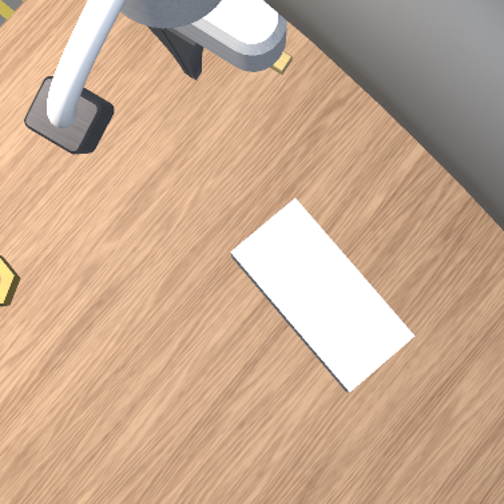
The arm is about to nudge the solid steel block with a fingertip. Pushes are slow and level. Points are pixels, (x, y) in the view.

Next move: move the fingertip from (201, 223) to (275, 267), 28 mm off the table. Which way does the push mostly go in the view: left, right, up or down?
right

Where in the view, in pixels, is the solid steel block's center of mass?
(320, 296)

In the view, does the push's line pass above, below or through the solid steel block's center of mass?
Through it

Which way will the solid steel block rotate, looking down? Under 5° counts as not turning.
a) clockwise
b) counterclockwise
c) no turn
c
